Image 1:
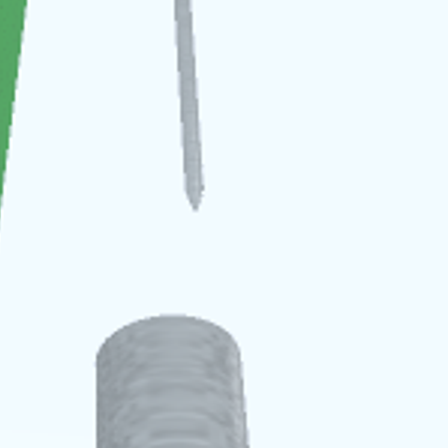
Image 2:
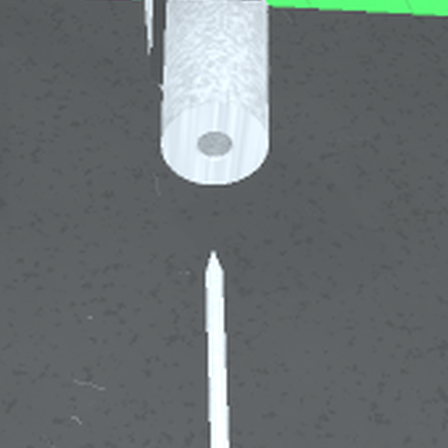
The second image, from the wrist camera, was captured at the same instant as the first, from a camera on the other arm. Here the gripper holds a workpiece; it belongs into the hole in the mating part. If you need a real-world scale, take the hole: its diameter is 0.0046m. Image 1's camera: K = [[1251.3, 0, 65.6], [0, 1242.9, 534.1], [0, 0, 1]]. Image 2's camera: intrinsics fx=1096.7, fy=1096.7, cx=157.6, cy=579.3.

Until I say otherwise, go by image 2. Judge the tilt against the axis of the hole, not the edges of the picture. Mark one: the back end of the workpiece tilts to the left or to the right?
right

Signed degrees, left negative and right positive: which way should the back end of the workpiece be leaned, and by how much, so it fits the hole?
-2°

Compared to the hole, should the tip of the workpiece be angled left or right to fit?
Right.

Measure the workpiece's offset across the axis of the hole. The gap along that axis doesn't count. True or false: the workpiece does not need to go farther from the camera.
False
